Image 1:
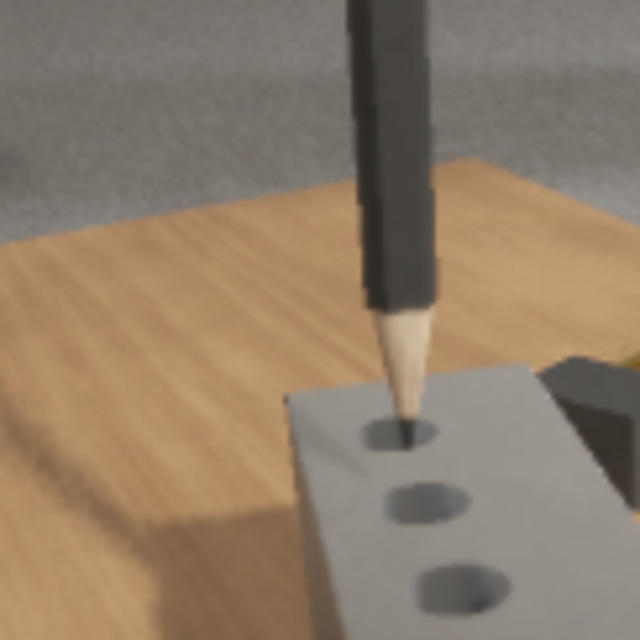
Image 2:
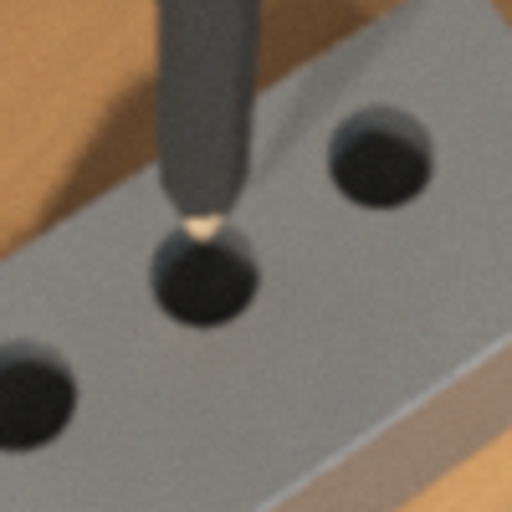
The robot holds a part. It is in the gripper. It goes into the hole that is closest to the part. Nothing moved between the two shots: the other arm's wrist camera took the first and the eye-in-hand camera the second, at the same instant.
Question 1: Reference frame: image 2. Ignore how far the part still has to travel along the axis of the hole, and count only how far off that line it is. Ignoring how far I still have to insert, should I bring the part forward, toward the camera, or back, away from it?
I should bring it forward.
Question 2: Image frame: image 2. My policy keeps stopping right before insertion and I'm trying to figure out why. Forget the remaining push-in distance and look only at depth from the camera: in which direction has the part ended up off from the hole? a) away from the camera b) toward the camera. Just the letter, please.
a
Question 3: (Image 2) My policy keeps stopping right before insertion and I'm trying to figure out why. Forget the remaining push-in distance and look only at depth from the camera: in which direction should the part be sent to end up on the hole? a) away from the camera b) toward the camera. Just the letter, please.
b
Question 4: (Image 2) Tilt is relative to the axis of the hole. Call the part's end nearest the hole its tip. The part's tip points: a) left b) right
a
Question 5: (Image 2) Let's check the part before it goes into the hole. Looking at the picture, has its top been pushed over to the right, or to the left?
Right
